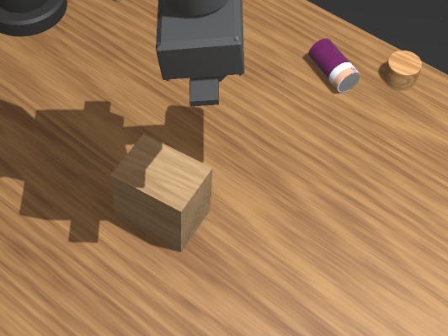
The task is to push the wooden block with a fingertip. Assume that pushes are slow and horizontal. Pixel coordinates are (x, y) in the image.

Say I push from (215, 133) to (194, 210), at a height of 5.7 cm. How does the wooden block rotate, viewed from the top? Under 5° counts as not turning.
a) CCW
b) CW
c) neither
b
